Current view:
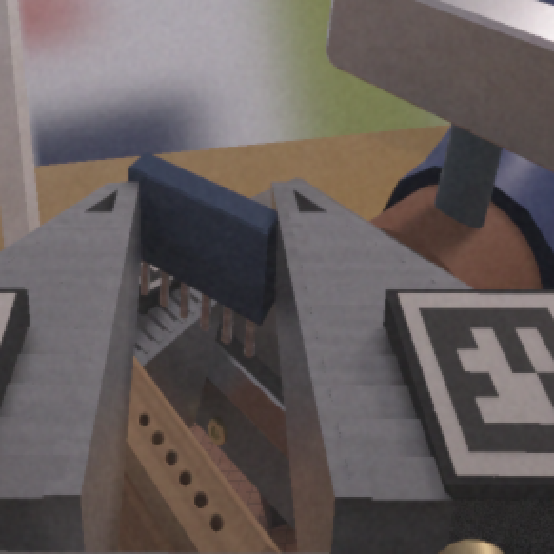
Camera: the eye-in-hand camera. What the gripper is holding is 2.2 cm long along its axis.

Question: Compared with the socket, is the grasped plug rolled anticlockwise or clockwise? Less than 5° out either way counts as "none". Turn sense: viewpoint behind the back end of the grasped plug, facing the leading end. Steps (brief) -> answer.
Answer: Across its leading end, its midline runs from x=142, y=289 to x=252, y=354
Matched to the socket, that would run from x=156, y=277 to x=238, y=370
So it's rolled about 19° anticlockwise
Answer: anticlockwise

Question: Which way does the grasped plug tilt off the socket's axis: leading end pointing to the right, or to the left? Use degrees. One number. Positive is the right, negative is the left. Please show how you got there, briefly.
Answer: Leading end at x=194, y=320
20 mm back along its center line: x=201, y=200
If it were straight, that would be at x=201, y=200
The difference has a component of 0.0 px to the left
At about 7.31 px/mm, that's 0.0 / 7.31 = 0.0 mm
Its back end leans asin(0.0 / 20) = 0° that way
Answer: 0

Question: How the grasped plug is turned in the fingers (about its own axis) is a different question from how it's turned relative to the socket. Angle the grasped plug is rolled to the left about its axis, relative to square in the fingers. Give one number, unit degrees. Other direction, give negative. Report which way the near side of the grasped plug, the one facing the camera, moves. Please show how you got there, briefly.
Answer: Across its leading end, its midline runs from x=142, y=289 to x=252, y=354
Square in the fingers, that would run from x=130, y=317 to x=258, y=323
So it's rolled about 31° to the left
Answer: 31

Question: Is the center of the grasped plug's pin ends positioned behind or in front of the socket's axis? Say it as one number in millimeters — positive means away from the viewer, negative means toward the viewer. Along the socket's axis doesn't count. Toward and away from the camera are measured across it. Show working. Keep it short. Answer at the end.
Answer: Leading end at x=194, y=320, socket at x=177, y=467
Gap along the axis ≈ 25.7 mm
Pushed straight in, it lands at x=186, y=459
Its miss has a component of 8.9 px away from the viewer
Scale that way ≈ 7.33 px/mm
Offset = 8.9 / 7.33 = 1.2 mm
Answer: 1.2
